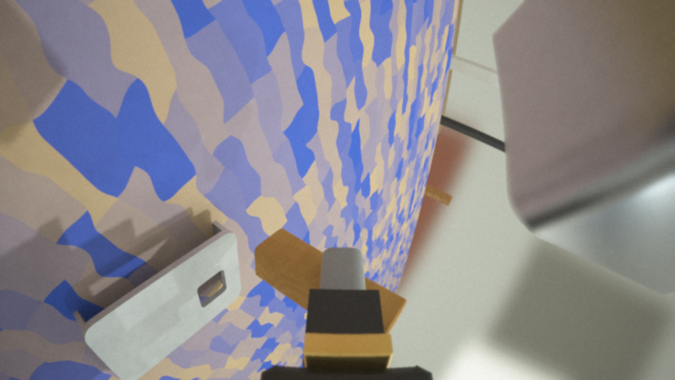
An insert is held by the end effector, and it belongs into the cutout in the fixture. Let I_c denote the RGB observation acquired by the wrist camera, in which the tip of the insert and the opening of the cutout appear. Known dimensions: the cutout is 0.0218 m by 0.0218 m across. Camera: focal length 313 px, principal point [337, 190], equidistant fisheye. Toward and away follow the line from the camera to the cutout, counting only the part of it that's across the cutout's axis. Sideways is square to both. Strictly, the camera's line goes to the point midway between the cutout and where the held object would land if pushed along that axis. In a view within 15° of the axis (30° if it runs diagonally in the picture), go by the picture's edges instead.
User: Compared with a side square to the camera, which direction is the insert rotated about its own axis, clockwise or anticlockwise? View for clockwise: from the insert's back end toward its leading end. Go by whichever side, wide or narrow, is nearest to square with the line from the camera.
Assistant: Clockwise
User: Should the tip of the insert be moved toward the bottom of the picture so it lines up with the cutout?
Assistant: Yes
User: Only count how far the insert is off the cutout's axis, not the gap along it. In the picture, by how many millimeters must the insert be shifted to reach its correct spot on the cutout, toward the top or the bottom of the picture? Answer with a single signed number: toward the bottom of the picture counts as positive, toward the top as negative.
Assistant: +36 mm
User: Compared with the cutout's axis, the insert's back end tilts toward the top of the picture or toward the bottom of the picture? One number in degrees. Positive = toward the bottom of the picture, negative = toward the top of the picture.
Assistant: -1
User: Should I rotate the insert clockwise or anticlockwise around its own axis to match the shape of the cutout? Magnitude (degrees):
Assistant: 0°
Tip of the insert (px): [268, 251]
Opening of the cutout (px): [212, 289]
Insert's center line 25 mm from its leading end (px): [307, 276]
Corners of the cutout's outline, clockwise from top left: [196, 288], [223, 268], [227, 289], [202, 309]
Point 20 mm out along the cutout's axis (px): [235, 308]
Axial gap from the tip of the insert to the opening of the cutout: 28 mm
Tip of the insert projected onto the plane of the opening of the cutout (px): [231, 225]
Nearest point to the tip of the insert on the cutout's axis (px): [244, 316]
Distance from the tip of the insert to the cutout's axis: 45 mm
